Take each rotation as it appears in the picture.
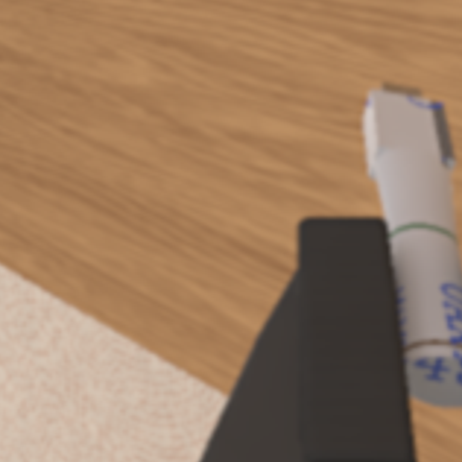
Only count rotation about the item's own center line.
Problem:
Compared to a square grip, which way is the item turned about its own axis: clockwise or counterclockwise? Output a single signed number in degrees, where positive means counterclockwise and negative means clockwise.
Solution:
-11.7
